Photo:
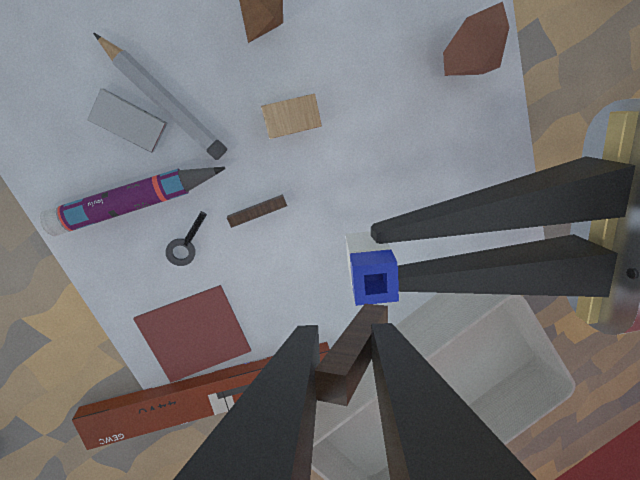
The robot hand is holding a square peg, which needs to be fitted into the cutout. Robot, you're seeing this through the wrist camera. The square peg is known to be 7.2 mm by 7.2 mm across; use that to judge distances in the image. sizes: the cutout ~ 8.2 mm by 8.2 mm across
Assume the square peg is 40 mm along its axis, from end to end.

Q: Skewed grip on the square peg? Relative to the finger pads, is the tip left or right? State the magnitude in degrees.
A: right, 19 deg
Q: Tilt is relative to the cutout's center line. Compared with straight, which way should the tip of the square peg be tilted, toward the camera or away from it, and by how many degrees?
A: Toward the camera, 14°
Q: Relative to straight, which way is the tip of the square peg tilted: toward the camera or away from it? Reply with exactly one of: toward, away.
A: away
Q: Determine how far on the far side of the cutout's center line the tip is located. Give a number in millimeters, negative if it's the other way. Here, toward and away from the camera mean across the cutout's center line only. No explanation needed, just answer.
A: -2.1
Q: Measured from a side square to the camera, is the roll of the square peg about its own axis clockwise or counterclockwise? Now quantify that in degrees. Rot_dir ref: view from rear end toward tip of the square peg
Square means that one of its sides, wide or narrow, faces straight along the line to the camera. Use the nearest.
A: counterclockwise, 30 deg
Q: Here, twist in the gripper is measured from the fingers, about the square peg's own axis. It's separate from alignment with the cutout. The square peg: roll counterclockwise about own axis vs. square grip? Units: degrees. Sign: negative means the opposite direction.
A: 0
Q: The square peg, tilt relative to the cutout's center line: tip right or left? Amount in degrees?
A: right, 19 deg
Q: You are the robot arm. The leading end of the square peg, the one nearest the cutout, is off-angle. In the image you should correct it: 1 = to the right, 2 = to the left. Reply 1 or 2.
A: 2
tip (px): (376, 315)
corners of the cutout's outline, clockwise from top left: (364, 275), (386, 273), (387, 293), (365, 295)
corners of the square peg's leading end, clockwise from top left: (364, 303), (387, 305), (388, 327), (365, 325)
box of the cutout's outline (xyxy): [364, 273, 387, 295]
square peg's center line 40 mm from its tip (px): (331, 387)
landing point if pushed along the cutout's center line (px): (367, 281)
